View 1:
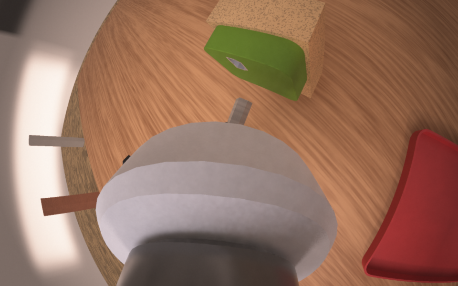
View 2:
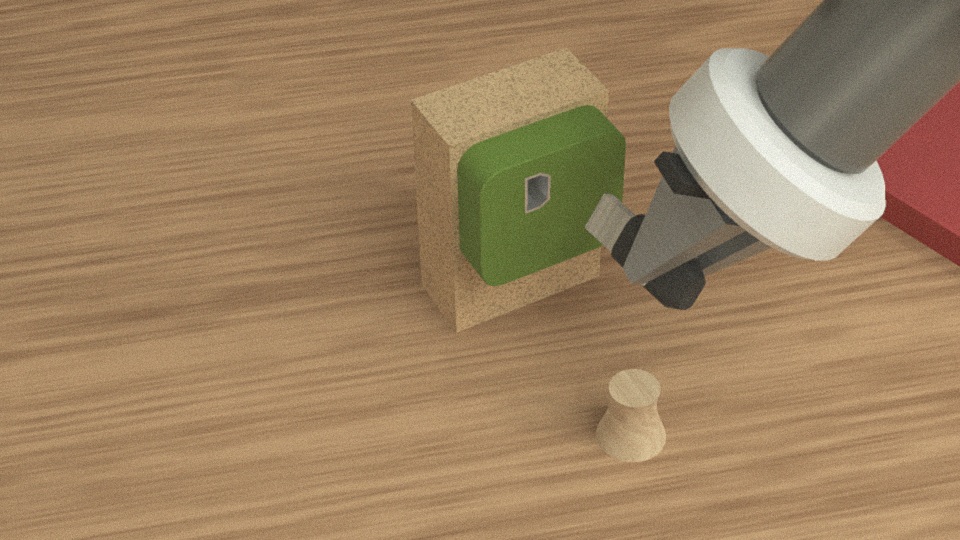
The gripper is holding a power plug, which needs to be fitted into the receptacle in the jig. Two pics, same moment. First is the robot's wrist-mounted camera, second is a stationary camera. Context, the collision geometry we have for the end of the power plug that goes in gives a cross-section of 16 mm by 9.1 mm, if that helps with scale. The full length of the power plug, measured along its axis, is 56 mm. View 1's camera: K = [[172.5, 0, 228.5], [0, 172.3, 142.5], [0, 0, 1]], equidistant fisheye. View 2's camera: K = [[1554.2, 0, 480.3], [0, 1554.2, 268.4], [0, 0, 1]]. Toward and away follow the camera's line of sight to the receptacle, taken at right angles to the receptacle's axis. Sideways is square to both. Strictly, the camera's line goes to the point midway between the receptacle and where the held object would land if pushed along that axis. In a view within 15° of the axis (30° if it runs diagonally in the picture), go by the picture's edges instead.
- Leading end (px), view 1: (244, 100)
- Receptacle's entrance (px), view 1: (238, 64)
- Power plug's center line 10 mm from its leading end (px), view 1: (238, 114)
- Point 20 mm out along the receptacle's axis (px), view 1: (225, 89)
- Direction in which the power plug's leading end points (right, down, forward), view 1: [0.36, -0.92, -0.15]
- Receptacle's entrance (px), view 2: (537, 191)
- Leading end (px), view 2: (601, 211)
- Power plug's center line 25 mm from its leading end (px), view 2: (641, 247)
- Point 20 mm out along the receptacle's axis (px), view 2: (563, 221)
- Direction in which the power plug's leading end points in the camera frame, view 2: [-0.56, -0.57, 0.60]
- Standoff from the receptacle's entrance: 22 mm
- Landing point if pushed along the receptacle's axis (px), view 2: (573, 179)
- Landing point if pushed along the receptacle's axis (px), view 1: (258, 71)
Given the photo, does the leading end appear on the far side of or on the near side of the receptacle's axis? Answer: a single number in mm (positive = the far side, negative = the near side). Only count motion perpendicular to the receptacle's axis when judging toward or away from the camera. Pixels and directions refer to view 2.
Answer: 9
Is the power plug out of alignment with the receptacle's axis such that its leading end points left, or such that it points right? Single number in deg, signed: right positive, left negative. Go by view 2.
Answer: -5
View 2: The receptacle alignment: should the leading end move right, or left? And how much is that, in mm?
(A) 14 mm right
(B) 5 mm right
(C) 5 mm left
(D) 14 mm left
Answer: D
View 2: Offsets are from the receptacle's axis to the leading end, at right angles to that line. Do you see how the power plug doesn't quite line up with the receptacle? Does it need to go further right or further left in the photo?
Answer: It needs to go further left.
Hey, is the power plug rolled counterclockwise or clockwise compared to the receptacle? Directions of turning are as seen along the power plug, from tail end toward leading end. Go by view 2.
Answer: Clockwise
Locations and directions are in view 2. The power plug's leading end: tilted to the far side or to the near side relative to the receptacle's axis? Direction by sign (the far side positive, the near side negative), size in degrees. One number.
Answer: -3
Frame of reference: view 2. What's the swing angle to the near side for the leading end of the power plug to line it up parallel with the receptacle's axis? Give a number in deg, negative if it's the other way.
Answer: -3
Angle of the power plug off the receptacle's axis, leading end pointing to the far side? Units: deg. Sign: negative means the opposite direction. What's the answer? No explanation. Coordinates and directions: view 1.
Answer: 3
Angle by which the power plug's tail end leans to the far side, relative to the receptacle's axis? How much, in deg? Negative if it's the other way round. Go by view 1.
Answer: -3
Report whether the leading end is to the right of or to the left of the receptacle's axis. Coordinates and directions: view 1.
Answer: Right
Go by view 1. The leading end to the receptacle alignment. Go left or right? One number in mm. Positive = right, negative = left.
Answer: -15
